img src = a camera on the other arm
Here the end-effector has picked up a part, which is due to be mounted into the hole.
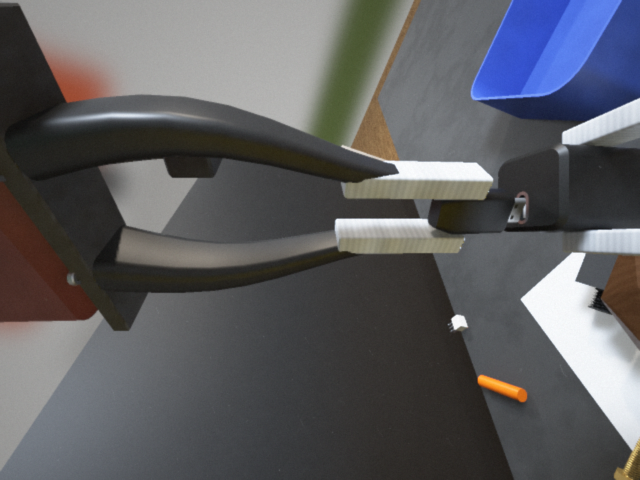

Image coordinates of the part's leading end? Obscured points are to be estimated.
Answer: [520, 210]
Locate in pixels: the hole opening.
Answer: [522, 207]
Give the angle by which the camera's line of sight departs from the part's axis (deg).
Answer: 46 deg
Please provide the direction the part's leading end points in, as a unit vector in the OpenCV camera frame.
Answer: [0.99, -0.04, 0.16]
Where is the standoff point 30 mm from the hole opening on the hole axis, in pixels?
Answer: [437, 206]
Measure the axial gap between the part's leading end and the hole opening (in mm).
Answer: 1.7 mm
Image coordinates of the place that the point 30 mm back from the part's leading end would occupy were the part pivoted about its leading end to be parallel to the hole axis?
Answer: [434, 208]
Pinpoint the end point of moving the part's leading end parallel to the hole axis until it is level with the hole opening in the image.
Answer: [524, 210]
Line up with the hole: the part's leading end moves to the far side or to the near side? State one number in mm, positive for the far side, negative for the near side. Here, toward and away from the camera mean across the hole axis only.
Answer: 1.1
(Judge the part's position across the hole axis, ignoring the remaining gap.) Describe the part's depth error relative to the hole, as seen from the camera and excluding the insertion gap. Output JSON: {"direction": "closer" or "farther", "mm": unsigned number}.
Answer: {"direction": "closer", "mm": 1.1}
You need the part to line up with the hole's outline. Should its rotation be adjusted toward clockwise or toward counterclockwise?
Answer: It should be adjusted toward counterclockwise.
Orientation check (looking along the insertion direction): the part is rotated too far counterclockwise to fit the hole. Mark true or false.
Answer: False
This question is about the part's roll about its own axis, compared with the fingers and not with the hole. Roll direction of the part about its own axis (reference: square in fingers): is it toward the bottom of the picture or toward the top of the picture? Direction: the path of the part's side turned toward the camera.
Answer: Up
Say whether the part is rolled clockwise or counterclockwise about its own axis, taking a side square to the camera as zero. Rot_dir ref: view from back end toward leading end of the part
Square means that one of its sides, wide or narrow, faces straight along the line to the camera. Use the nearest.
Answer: Clockwise
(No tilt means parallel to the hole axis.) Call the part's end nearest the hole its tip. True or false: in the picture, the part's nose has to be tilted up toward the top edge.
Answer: False
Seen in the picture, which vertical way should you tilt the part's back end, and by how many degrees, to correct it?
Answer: Up, 2°
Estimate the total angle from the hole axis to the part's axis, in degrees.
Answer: 2 deg
